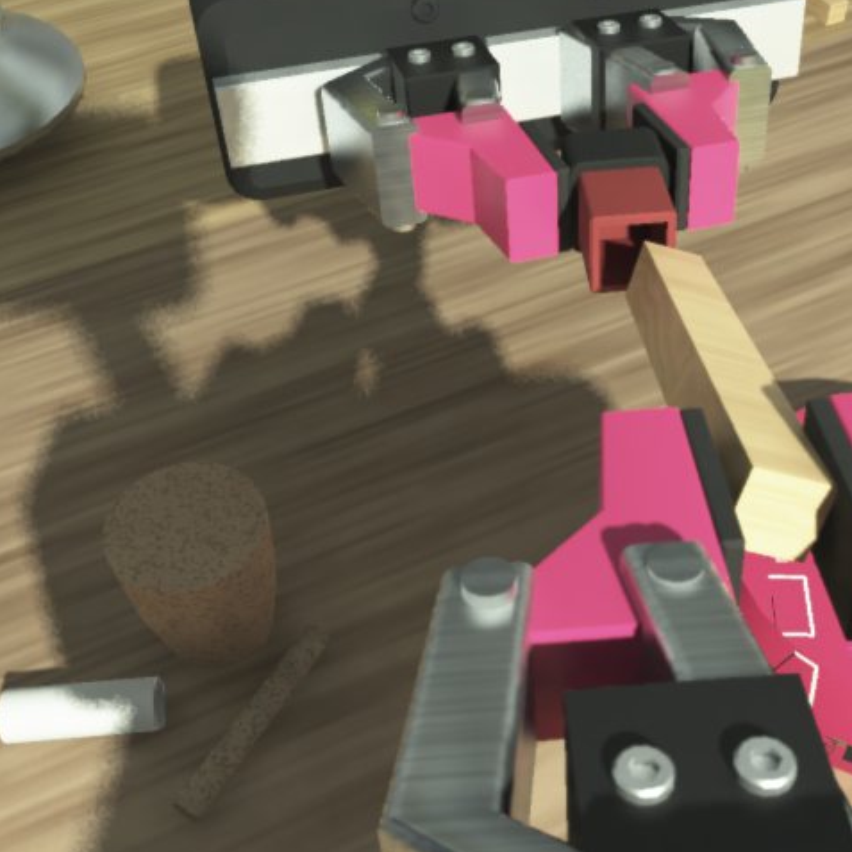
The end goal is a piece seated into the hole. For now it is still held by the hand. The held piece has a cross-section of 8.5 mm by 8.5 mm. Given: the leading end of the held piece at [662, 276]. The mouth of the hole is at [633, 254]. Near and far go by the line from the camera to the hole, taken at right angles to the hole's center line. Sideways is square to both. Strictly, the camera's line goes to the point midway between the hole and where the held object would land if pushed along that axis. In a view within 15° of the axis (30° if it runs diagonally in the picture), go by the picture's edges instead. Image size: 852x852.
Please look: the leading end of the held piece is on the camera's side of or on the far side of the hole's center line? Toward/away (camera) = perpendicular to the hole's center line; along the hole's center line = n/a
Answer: Far side
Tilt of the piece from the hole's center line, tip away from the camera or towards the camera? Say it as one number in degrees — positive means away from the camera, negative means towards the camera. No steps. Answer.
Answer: 10
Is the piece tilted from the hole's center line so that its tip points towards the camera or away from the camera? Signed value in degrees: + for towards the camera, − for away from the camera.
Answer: -10
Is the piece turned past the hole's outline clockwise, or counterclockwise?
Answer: clockwise
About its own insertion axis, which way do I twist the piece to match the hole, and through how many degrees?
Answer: Counterclockwise, through 19 degrees.
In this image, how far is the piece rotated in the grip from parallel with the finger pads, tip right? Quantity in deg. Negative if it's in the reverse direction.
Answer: 1
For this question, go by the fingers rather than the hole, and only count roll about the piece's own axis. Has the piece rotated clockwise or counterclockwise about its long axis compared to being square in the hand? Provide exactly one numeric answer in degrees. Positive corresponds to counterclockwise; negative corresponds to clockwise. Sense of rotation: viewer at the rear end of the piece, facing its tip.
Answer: -19
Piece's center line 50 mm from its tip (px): [738, 432]
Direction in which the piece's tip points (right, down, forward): [-0.02, -0.47, 0.88]
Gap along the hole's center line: 1.8 mm
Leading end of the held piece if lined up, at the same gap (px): [634, 260]
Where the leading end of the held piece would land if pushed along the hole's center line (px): [660, 269]
